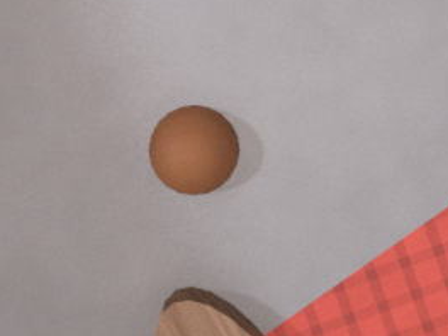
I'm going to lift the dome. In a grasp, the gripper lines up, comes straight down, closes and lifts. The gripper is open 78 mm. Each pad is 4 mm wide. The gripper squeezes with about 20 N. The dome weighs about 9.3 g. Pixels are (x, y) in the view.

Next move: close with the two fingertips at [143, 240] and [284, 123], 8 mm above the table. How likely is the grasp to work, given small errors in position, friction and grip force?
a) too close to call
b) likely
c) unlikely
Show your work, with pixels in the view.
Way in: clear.
The fingers overlap it by 6 mm from their tips.
They meet a corner or a slope.
That's too steep for friction to hold.
Answer: c
